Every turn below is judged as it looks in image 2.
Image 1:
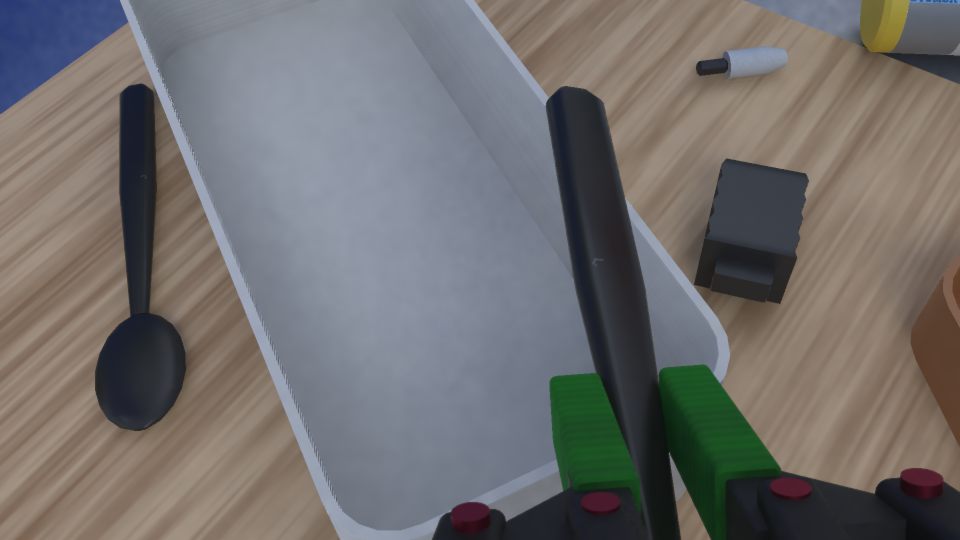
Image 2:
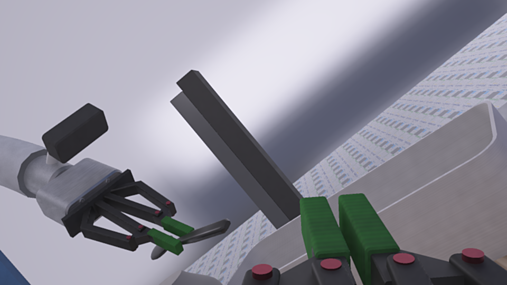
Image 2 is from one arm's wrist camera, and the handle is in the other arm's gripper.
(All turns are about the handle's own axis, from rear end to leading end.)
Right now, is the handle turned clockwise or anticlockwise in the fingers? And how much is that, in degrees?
16 degrees anticlockwise
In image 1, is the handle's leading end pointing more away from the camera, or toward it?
Away
